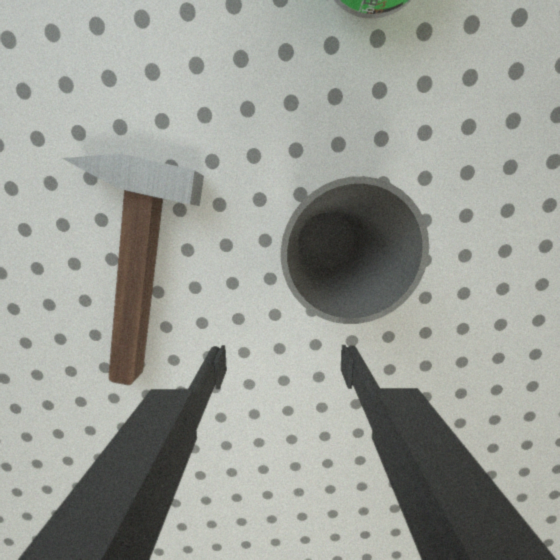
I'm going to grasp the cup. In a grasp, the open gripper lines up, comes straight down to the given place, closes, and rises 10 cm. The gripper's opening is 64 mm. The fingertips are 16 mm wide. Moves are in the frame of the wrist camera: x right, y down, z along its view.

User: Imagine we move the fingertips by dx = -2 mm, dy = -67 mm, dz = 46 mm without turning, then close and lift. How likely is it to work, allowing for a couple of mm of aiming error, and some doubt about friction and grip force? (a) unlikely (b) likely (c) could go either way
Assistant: b

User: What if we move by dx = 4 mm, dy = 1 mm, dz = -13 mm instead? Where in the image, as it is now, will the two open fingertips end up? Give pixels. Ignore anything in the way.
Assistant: [228, 367] and [353, 366]

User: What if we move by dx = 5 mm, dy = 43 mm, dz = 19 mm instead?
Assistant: [239, 417] and [341, 417]

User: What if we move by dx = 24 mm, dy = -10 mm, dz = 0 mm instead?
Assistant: [269, 339] and [383, 338]

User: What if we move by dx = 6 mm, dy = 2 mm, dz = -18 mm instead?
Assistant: [231, 373] and [361, 372]

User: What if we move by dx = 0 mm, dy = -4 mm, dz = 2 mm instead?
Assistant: [227, 350] and [340, 349]

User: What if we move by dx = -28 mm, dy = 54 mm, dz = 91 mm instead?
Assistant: [216, 387] and [286, 387]

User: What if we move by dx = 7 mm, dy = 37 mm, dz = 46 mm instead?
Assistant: [248, 389] and [335, 389]

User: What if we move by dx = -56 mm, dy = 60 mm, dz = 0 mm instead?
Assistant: [126, 464] and [239, 464]
